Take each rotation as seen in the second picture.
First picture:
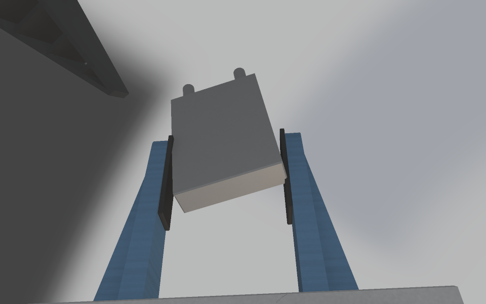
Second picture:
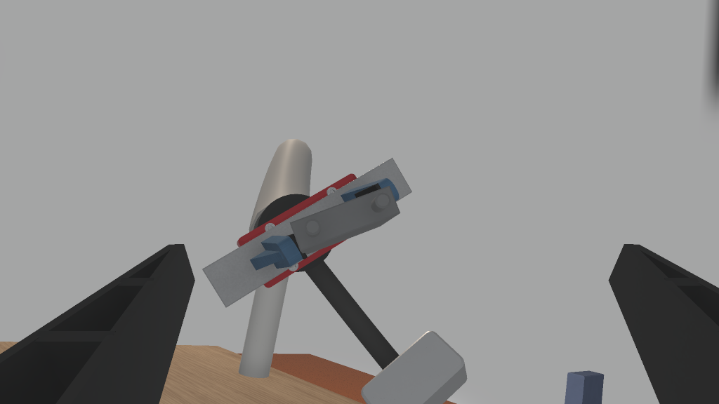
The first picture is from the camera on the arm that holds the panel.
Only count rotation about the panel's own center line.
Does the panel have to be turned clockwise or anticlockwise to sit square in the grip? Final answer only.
anticlockwise

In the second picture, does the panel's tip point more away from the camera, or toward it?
toward
